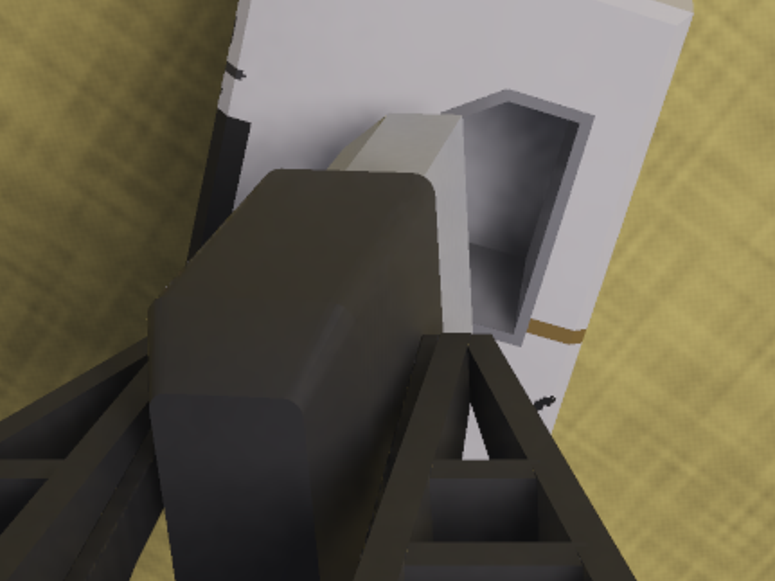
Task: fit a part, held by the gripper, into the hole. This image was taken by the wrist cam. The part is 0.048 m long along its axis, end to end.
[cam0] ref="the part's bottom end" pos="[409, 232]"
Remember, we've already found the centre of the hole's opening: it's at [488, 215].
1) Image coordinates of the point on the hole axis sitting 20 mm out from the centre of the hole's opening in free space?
[466, 309]
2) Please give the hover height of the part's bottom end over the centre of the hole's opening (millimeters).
8.2
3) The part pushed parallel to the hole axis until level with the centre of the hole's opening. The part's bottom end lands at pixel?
[421, 196]
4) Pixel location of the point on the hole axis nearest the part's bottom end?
[479, 251]
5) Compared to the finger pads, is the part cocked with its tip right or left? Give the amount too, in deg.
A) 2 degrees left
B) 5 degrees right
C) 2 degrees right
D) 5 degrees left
B
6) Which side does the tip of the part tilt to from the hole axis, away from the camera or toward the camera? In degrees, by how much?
0 degrees
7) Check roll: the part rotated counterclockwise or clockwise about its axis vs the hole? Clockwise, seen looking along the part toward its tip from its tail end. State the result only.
Counterclockwise
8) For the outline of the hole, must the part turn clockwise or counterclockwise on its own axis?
Clockwise
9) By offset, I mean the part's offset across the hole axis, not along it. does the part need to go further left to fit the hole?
no
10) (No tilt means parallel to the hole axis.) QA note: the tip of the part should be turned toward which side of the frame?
Left
